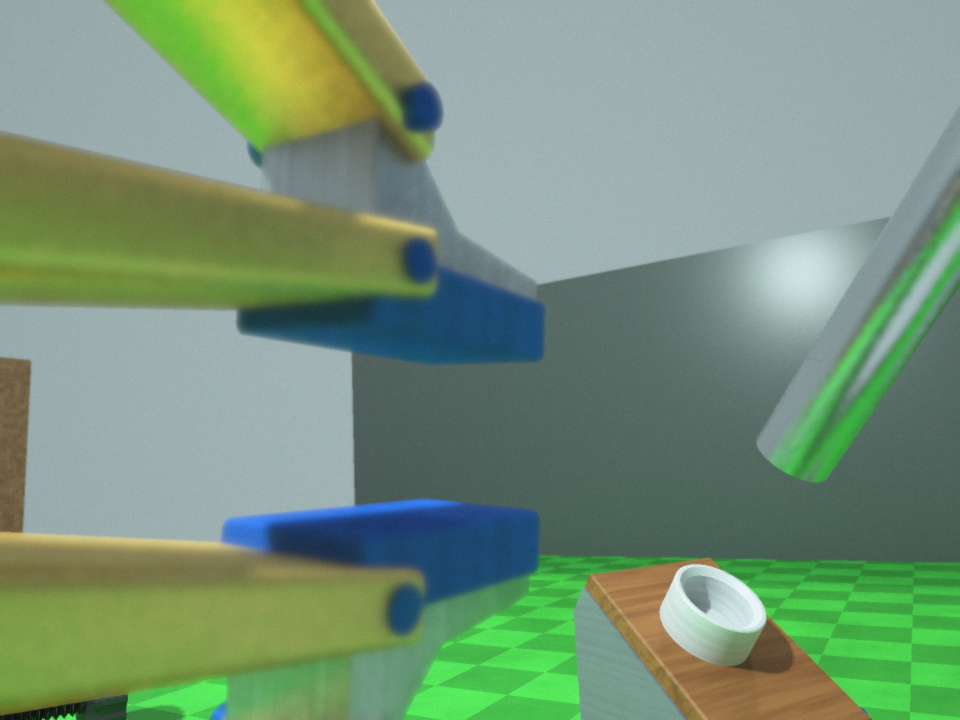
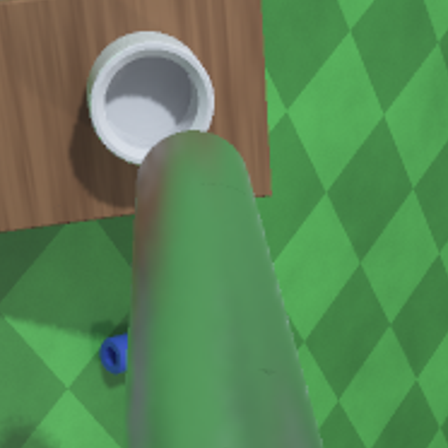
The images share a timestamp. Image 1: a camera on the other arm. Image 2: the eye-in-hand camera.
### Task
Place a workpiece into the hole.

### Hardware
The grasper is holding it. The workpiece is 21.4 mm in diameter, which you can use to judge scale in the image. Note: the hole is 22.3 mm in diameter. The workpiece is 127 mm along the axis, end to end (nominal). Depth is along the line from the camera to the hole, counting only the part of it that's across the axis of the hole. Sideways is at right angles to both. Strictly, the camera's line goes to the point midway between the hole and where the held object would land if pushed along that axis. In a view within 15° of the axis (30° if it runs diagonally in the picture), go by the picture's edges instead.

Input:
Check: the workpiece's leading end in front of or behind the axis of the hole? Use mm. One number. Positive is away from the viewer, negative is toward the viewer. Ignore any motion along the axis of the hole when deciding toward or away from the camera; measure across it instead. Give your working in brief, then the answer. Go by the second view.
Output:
The second view: tip at (192, 185), hole at (152, 106)
The first view: tip at (791, 457), hole at (720, 595)
Let g be the gap along the axis, d the offset away from the second view's camera, and s the offset to the right in the second view
s ≈ 0.7 mm
In the second view it looks 16.7 mm out along the axis: 0.26 g + 0.96 d - 0.01 s = 16.7
In the first view it looks 44.6 mm out along the axis: 0.85 g + 0.52 d + 0.12 s = 44.6
Solving: g = 50.0 mm, d = 3.9 mm
Answer: 3.9
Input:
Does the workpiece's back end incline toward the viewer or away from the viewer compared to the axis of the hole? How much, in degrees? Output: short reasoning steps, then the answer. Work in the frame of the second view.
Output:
If it were straight, the workpiece would be seen about 20° from end-on
It's seen about 18° from end-on
Its back end leans 20 - 18 = 2° toward the viewer, so its tip points away from the viewer
Answer: 2° toward
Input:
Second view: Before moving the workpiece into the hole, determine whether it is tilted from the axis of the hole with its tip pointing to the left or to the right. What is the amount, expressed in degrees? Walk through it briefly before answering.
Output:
Tip at (192, 185)
50 mm back along its center line: (203, 291)
If it were straight, that would be at (242, 293)
The difference has a component of 34.2 px to the left
At about 6.87 px/mm, that's 34.2 / 6.87 = 5.0 mm
Its back end leans asin(5.0 / 50) = 6° that way, so its tip points to the right
Answer: 6° right
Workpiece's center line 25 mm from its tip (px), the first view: (837, 386)
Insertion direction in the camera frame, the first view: [-0.26, 0.89, 0.38]
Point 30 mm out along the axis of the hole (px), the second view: (168, 141)
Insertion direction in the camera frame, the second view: [-0.11, -0.42, 0.90]
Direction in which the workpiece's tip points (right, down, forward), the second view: [0.01, -0.42, 0.91]
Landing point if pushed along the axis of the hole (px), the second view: (161, 117)
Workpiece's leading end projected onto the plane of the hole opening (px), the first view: (723, 590)
